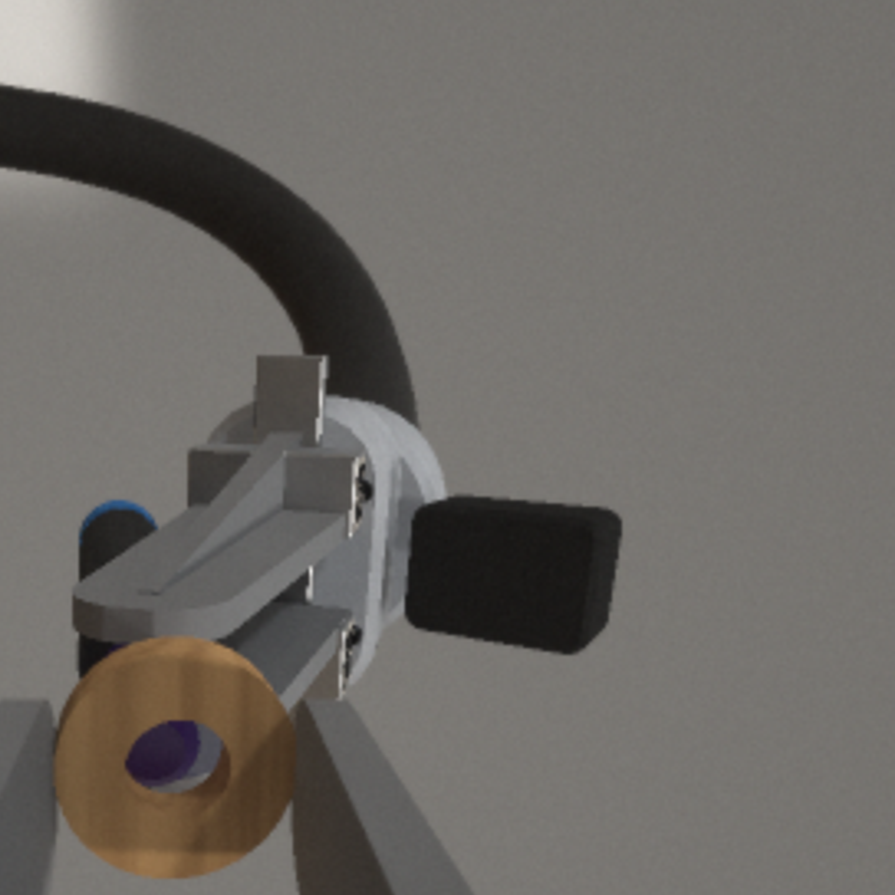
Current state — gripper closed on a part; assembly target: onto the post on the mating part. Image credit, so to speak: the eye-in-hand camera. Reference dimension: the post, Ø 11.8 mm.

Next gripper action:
Tilt the part's tail end 2° away from the camera, pivoting on its leading end. Shift the part 2.2 mm left and 0.6 mm away from the camera. Then slide it straight on.
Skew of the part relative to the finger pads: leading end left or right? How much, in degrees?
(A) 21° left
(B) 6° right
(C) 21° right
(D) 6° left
D
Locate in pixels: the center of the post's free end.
[154, 751]
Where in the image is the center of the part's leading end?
[171, 747]
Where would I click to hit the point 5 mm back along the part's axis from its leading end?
[176, 763]
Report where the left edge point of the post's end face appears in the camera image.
[122, 757]
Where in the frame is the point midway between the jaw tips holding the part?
[174, 761]
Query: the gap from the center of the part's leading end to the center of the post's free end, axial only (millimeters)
1.0
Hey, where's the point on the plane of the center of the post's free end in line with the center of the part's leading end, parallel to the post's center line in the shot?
[170, 743]
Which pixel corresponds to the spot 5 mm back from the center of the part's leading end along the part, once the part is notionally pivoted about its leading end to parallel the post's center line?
[175, 765]
